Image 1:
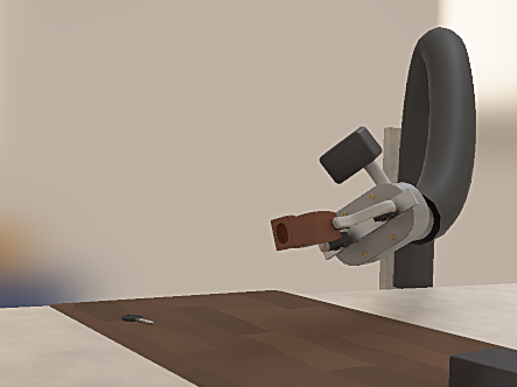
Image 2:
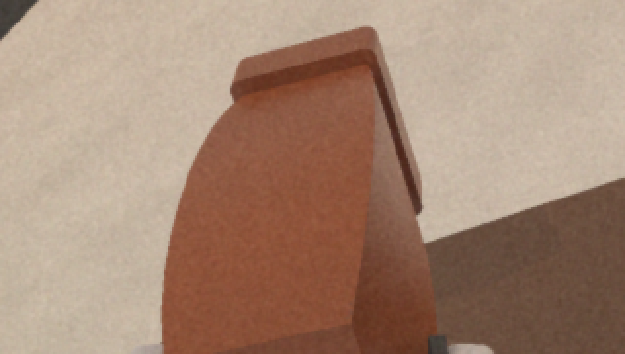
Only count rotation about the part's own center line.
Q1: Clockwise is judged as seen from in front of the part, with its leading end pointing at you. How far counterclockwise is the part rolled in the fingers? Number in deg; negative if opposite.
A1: -16.7
